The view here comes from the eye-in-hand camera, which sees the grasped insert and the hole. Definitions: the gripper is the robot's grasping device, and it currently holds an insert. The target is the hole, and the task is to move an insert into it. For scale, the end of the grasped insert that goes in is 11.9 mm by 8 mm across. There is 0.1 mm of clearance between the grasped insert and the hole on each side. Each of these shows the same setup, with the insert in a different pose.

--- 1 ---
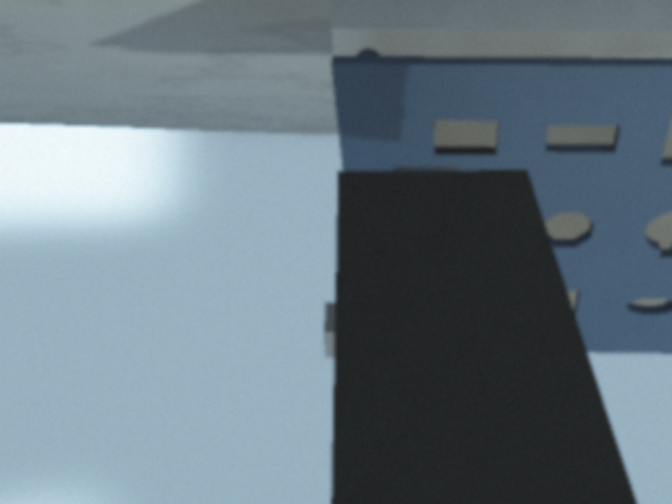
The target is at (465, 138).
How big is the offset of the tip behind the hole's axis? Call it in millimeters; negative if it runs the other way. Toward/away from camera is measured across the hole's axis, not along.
3.1
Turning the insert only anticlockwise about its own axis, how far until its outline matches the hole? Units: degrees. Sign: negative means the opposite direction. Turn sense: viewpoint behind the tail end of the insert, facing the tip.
4
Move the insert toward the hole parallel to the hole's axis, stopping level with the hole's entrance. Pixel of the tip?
(425, 150)

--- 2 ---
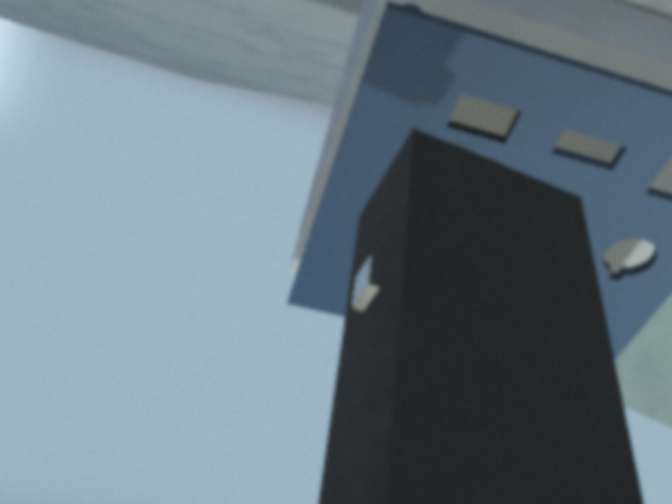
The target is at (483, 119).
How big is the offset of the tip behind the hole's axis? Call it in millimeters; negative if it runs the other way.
2.6
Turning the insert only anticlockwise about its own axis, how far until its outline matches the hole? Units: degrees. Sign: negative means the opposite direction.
8
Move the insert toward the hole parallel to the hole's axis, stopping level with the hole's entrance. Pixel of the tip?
(466, 131)

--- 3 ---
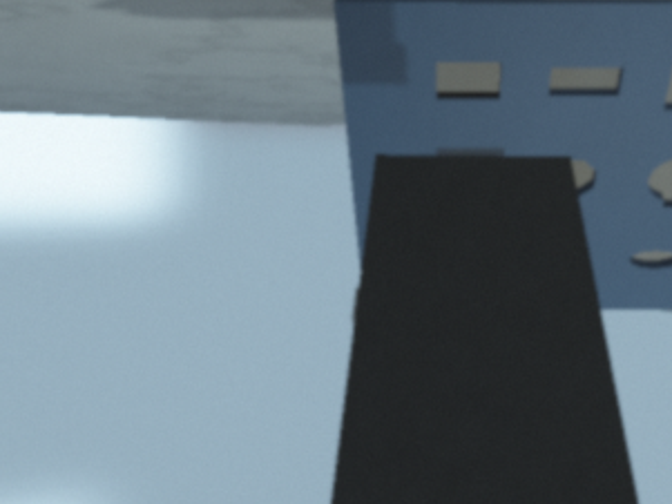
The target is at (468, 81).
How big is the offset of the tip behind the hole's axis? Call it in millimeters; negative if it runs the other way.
7.9
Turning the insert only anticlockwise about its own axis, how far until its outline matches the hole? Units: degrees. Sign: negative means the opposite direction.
0
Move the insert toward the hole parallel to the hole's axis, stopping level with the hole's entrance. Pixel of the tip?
(468, 114)

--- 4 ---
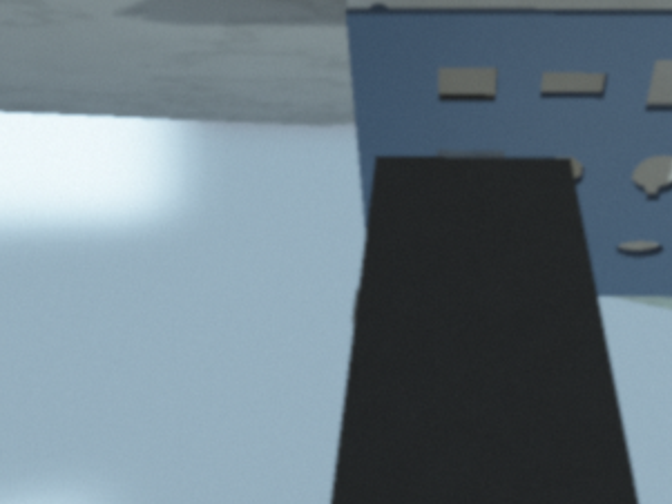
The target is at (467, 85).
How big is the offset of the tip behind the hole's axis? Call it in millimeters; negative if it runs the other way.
0.0
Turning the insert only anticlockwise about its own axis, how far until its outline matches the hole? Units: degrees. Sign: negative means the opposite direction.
0
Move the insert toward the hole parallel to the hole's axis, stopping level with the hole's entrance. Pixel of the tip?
(467, 85)

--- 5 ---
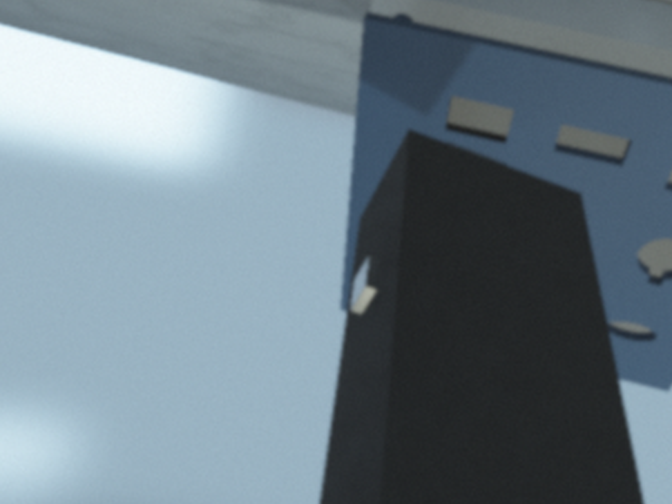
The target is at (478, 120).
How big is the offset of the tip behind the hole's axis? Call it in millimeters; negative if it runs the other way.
1.7
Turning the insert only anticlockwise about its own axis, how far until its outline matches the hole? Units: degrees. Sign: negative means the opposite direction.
17
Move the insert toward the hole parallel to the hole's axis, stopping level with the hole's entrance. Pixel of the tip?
(477, 127)

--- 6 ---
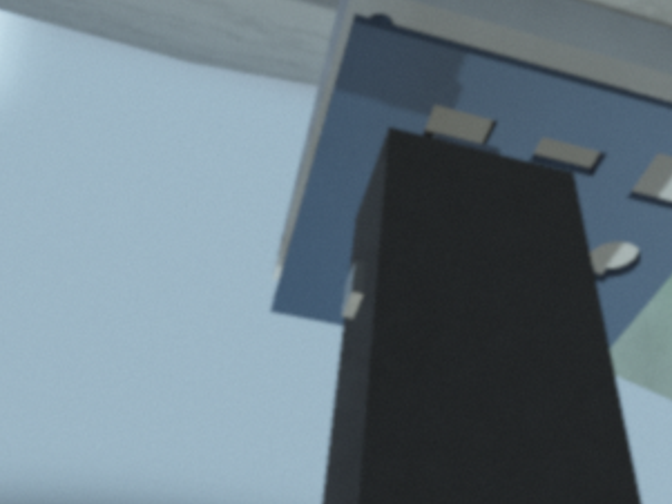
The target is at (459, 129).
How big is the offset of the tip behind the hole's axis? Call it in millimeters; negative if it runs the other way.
0.0
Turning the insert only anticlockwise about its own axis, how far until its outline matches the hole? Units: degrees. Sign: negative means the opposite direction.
0
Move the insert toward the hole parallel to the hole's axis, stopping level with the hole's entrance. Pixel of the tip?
(459, 129)

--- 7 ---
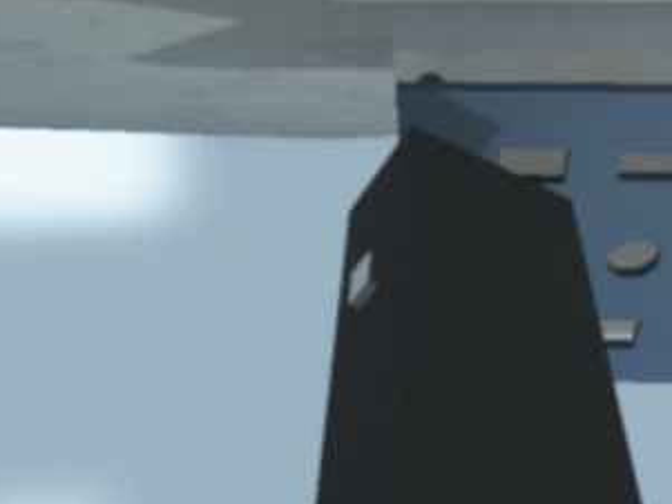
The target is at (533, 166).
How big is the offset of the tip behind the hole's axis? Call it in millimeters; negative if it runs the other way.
-1.8
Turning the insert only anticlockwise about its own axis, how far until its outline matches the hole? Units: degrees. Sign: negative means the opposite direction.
31
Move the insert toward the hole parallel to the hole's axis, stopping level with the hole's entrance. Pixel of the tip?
(457, 164)

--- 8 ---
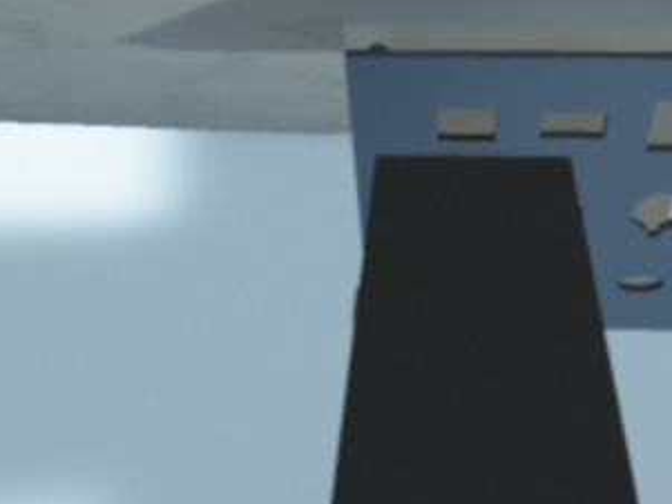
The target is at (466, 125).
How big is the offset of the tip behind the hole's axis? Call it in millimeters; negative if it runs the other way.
-6.2
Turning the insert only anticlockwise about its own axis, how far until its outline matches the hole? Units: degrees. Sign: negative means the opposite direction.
0
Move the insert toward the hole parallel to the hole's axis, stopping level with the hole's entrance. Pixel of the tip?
(467, 100)
